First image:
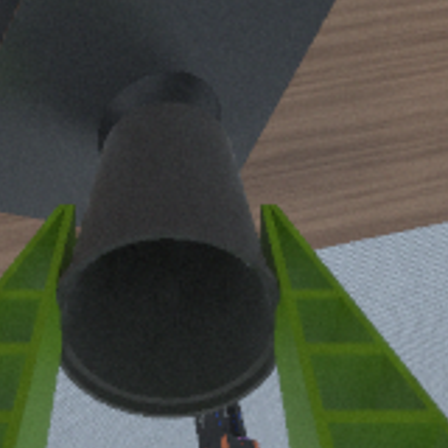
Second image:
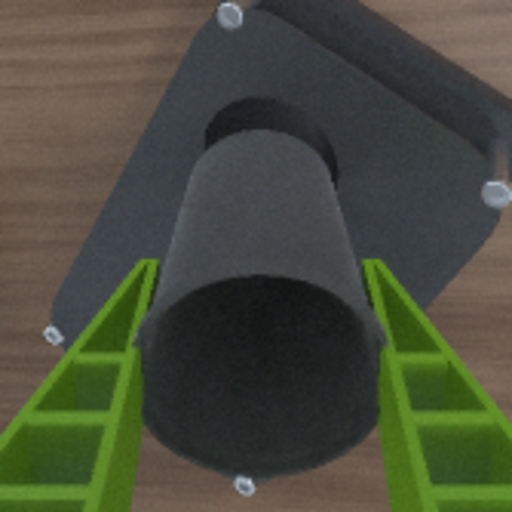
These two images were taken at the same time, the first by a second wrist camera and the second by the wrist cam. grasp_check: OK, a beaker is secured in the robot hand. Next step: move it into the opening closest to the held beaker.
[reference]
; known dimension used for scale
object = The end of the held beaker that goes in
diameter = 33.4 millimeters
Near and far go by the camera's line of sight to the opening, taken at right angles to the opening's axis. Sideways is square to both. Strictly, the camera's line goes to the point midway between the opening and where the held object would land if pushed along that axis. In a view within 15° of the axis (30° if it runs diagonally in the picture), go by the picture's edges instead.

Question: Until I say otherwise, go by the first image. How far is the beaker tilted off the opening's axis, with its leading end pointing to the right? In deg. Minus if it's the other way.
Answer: +17
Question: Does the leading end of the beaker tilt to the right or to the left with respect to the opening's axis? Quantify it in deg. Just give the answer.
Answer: 17 degrees right
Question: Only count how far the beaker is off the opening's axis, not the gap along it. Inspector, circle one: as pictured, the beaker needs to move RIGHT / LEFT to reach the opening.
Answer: Right
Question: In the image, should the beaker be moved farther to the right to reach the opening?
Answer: Yes
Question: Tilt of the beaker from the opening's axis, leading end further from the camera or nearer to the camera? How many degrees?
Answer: 9 degrees further
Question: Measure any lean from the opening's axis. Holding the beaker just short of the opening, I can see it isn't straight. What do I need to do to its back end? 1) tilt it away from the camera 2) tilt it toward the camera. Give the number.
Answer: 1
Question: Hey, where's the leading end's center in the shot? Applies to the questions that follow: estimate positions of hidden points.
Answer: (168, 159)
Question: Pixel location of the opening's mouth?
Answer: (160, 128)
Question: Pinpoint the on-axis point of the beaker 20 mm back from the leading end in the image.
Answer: (168, 215)
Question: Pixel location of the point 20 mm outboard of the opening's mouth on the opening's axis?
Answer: (186, 175)
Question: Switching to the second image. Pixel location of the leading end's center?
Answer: (260, 194)
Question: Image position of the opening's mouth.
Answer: (268, 163)
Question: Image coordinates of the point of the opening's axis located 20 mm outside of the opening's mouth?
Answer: (239, 209)
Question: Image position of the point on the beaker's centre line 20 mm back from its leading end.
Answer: (260, 254)
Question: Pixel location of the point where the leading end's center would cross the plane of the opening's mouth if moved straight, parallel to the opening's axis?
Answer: (277, 165)
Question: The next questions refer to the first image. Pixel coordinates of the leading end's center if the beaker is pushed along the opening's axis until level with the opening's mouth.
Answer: (152, 130)
